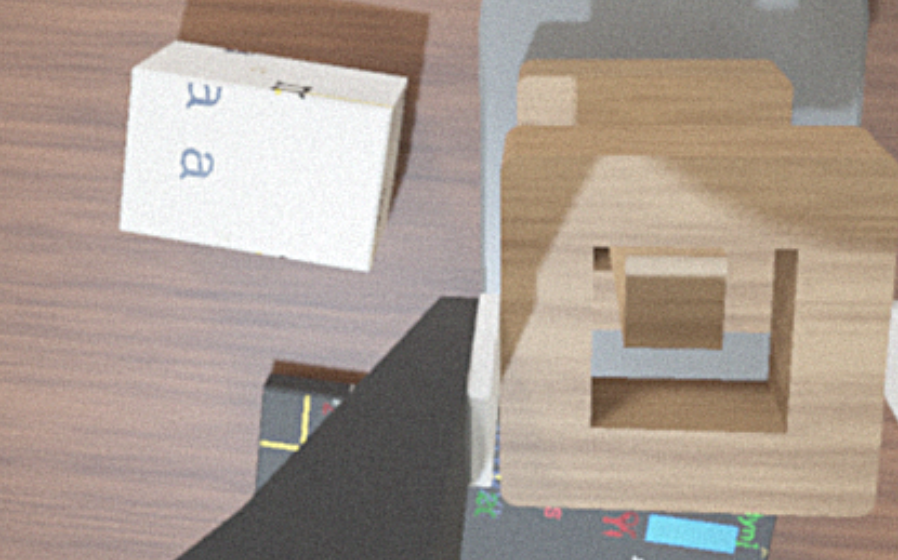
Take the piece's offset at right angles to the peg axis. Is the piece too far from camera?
No
